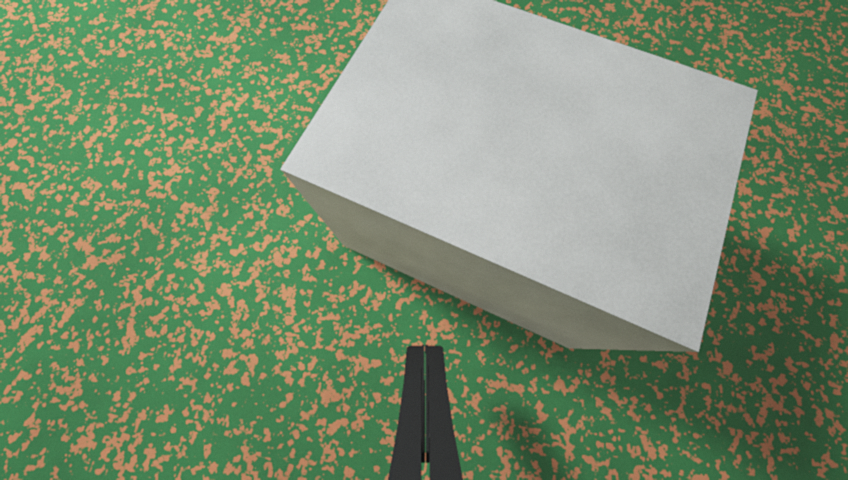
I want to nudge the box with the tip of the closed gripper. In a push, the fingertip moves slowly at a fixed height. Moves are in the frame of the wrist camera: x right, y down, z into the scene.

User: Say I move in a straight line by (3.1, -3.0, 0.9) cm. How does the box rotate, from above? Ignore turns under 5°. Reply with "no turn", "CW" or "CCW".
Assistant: CCW

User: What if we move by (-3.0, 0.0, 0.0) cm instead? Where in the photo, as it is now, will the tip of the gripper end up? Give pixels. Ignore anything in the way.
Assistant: (337, 349)

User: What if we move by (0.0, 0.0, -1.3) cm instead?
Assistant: (423, 362)

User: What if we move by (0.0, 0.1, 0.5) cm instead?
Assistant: (424, 349)

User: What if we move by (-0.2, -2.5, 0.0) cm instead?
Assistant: (419, 277)
